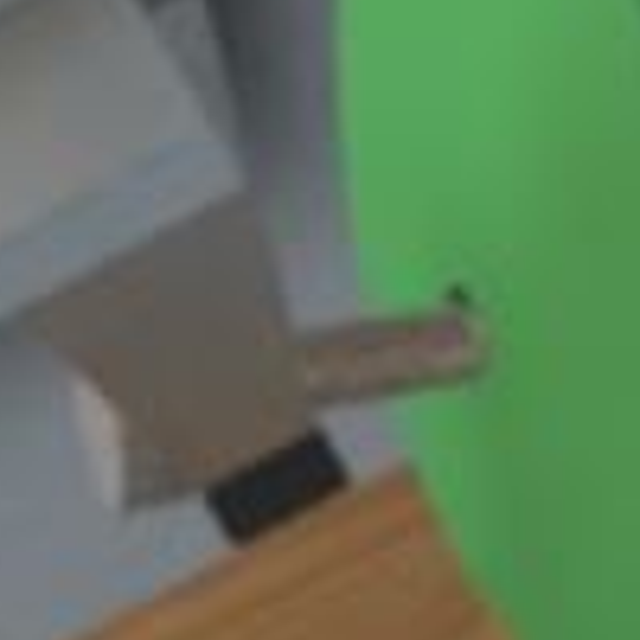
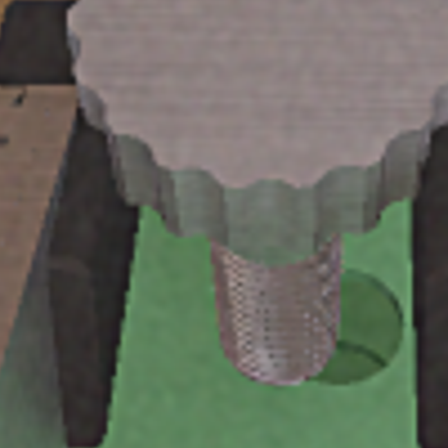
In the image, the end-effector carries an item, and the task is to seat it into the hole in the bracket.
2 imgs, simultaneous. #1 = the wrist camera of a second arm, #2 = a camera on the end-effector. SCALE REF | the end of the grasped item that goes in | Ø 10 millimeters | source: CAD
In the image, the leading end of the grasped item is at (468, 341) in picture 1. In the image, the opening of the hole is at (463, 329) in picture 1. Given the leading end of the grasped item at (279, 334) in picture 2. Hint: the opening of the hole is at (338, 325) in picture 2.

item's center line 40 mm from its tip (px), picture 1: (134, 402)

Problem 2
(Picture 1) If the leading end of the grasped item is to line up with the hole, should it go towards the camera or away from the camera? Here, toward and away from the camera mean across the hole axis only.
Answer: away

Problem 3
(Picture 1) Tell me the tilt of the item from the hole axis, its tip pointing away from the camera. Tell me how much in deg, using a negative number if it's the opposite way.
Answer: 0
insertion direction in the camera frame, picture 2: [-0.01, 0.45, 0.89]
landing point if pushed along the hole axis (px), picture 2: (279, 342)
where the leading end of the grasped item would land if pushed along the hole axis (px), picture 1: (479, 339)
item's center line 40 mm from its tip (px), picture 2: (269, 58)

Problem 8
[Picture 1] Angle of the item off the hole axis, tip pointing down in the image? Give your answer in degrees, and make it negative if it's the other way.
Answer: +1

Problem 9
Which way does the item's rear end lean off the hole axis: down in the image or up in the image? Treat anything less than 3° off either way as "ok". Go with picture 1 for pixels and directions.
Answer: ok
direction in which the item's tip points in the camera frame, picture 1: [0.95, -0.18, 0.24]
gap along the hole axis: 1 mm
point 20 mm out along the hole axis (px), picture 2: (339, 202)

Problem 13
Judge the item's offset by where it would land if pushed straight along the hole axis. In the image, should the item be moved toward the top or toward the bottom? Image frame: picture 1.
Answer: Top

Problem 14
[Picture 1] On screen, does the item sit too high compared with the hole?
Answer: No
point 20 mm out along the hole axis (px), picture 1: (303, 361)

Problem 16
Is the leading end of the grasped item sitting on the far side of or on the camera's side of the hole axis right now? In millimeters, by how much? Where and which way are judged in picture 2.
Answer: camera's side, 1 mm

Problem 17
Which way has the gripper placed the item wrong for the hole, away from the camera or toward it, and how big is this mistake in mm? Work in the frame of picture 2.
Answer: Toward the camera, 1 mm.

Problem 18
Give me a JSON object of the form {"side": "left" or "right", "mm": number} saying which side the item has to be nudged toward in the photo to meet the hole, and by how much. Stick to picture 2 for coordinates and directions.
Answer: {"side": "right", "mm": 5}

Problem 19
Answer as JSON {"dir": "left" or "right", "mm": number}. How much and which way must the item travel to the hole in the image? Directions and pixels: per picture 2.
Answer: {"dir": "right", "mm": 5}
